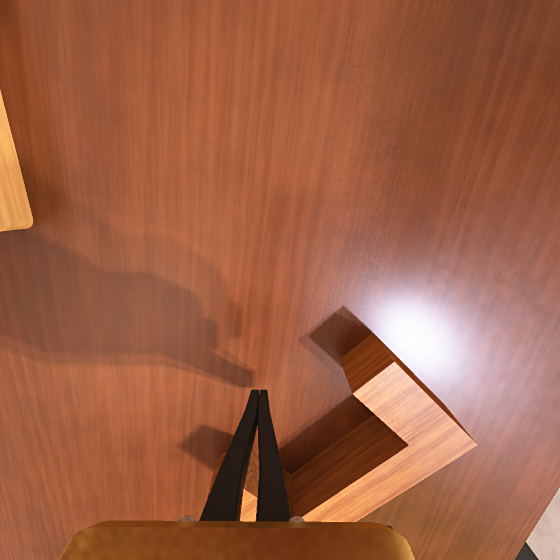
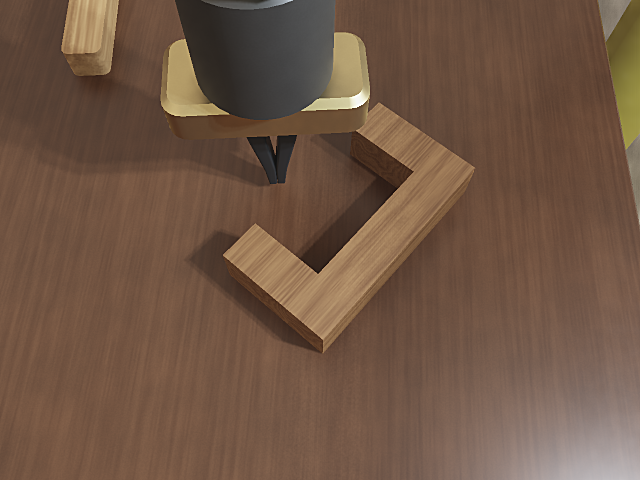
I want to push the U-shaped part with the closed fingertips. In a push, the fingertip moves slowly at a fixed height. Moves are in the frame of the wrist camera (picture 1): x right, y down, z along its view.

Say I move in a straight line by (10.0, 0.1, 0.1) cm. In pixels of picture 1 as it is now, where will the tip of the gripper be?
(425, 399)

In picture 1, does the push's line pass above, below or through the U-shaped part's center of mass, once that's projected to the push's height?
Above it

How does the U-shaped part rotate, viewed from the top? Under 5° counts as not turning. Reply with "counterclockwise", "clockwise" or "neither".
clockwise

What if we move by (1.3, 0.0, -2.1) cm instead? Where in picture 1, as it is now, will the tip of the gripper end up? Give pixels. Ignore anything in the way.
(282, 416)
